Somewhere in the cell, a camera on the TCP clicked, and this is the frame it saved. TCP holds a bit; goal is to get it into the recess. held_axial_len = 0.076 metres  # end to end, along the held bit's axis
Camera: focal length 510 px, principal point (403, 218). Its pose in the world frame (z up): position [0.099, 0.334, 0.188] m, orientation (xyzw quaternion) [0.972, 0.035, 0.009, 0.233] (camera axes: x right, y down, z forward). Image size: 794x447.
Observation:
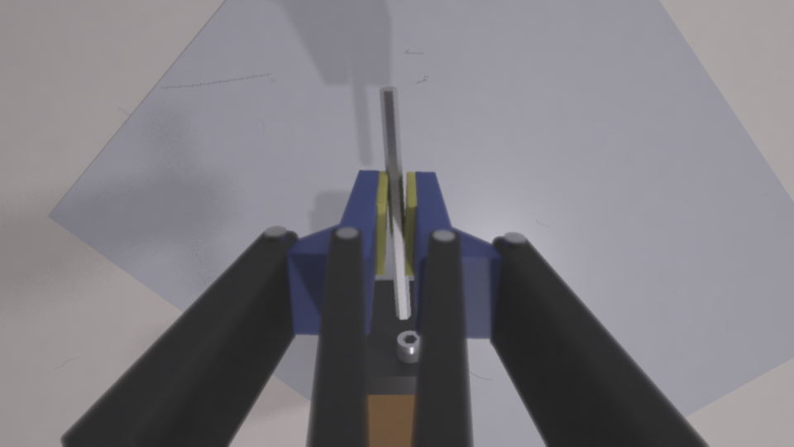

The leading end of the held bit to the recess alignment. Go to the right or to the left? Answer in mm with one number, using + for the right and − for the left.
+2.1
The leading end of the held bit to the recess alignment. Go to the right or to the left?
Right
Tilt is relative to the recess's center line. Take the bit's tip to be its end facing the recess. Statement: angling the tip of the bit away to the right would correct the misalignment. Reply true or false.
false
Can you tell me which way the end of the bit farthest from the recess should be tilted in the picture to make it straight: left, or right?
Right
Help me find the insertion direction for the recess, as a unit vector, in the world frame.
[0.08, -1.00, 0.00]
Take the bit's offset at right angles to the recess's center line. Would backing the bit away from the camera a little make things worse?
No
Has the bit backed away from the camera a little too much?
No
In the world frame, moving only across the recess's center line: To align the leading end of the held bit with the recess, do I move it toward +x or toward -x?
+x
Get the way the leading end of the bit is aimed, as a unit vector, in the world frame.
[0.13, -0.99, 0.00]
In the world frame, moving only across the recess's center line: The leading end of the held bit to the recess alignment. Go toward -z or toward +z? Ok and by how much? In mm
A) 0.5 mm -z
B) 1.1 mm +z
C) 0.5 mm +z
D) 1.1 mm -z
D
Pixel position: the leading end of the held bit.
(403, 316)
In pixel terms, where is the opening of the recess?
(409, 339)
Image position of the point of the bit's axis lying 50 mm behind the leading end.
(394, 177)
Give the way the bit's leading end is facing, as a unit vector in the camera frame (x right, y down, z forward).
[0.05, 0.89, 0.46]
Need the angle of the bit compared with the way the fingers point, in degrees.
90°
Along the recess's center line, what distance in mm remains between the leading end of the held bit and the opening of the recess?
10.7 mm
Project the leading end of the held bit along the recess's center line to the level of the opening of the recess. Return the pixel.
(403, 341)
